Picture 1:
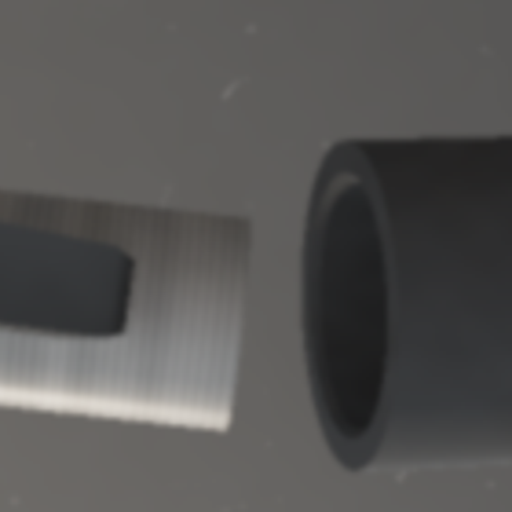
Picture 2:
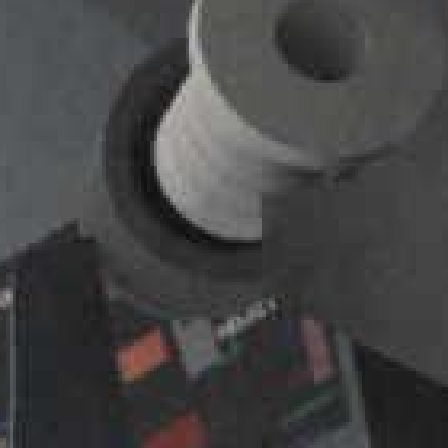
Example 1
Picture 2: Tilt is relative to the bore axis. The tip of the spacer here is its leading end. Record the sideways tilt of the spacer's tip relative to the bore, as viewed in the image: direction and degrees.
Left, 7.8°

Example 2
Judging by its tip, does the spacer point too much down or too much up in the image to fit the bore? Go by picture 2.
down

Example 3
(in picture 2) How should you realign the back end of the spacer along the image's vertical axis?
Tilt it down

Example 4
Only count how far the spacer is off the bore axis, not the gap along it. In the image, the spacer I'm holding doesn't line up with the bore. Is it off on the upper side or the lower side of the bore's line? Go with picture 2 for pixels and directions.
lower

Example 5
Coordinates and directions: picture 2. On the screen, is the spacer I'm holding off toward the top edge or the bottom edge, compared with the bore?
bottom

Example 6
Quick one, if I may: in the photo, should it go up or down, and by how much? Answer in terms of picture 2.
Up, 1.7 mm
